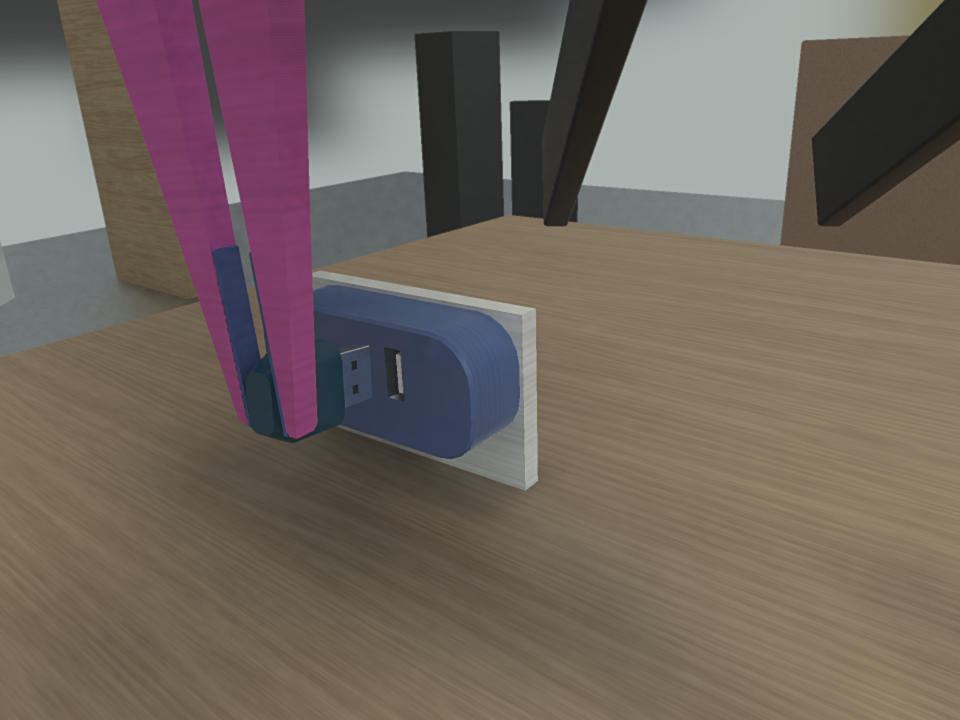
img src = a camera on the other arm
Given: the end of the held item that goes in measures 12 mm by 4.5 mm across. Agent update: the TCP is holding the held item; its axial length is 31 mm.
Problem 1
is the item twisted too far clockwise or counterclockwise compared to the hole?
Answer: counterclockwise
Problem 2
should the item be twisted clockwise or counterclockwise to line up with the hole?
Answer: clockwise
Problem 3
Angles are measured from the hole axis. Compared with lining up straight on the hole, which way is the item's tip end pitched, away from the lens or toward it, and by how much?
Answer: Away from the lens, 9°
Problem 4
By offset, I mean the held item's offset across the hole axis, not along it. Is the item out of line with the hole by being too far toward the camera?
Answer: Yes
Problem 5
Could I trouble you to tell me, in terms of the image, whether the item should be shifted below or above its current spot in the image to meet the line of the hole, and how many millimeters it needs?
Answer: Below, 3.7 mm
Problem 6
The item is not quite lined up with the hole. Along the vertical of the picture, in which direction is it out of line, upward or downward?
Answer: Upward
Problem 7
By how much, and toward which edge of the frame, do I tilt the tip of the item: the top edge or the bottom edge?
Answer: 4° toward the top edge
